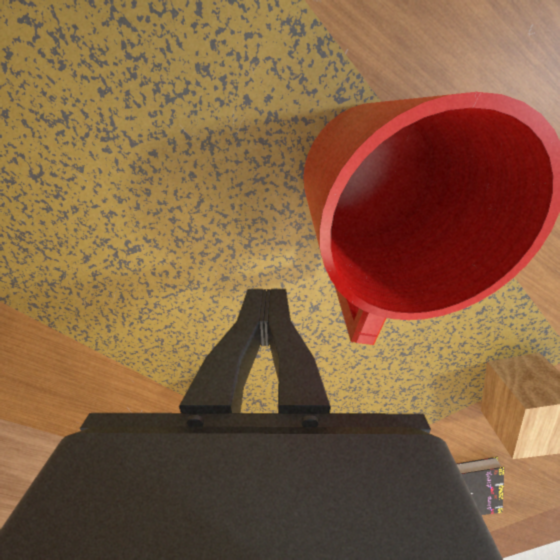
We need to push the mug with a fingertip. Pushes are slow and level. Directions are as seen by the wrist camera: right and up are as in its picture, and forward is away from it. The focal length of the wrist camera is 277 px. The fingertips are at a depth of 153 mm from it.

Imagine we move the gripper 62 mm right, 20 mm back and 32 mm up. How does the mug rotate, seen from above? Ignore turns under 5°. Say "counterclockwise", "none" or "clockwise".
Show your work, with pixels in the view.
The push goes from (267, 300) to (394, 237).
In the view, it goes mostly right.
The center of mass is at (381, 204). Projected to the push's height, it's at (391, 213).
The push's line passes below the center of mass.
Pushing right, below the center of mass, turns it counterclockwise.
Answer: counterclockwise
